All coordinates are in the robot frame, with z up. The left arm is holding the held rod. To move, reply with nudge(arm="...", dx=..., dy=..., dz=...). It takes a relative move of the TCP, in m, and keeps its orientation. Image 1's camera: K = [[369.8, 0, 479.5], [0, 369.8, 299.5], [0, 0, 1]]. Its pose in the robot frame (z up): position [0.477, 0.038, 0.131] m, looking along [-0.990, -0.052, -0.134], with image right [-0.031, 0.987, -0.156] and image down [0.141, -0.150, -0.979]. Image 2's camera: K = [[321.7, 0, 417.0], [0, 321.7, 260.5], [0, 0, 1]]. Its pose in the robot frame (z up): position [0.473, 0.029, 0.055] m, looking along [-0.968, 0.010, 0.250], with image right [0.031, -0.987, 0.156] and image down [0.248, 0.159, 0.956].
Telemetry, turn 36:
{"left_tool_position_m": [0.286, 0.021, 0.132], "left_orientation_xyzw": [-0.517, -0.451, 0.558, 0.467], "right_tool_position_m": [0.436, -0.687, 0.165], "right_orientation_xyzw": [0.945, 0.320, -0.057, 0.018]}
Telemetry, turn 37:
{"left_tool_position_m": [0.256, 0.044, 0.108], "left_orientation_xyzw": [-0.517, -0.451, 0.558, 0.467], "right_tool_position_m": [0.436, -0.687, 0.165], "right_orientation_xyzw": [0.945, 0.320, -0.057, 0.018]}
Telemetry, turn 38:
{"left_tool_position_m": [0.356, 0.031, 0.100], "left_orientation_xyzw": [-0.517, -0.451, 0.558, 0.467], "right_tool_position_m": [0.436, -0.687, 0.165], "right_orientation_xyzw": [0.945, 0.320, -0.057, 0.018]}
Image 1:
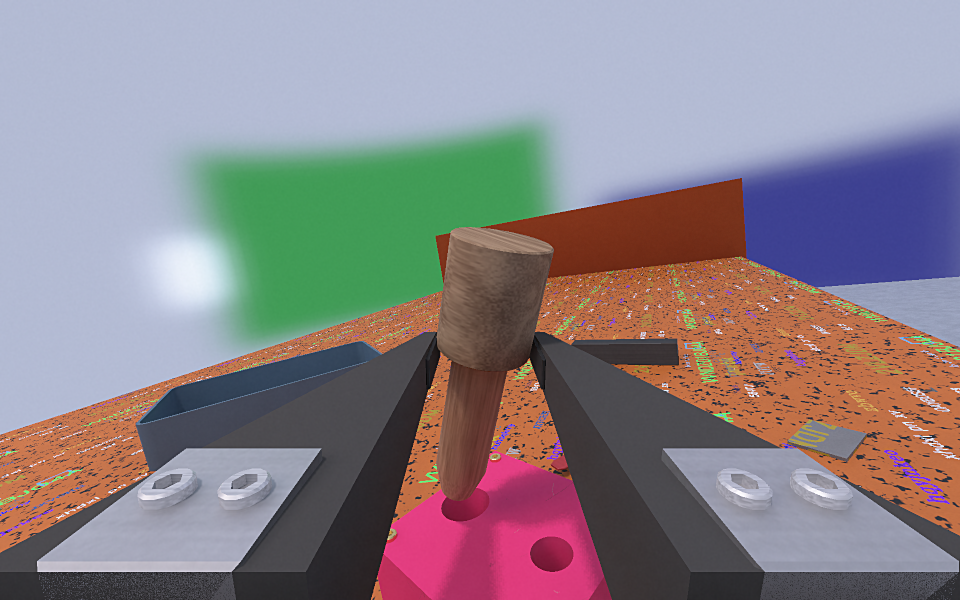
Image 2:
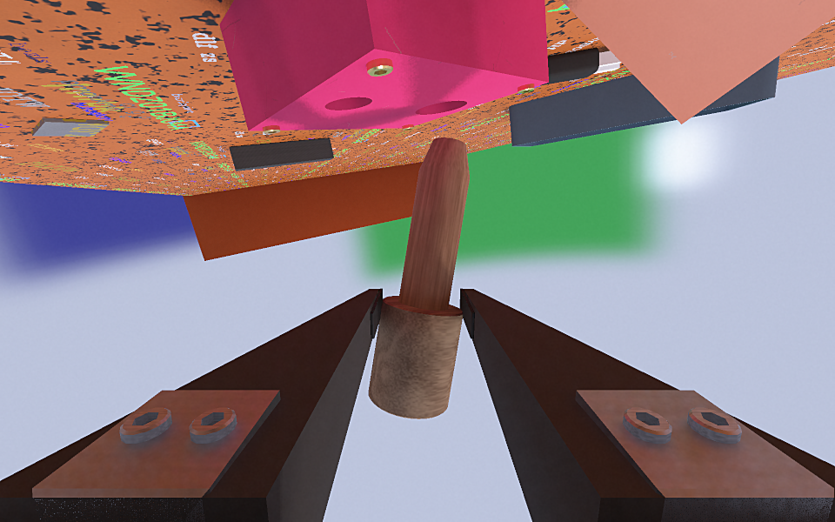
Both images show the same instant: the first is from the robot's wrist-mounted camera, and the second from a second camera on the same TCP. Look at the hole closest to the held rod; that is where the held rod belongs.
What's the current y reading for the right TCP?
-0.687 m

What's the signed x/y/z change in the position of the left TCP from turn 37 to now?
[0.100, -0.013, -0.008]
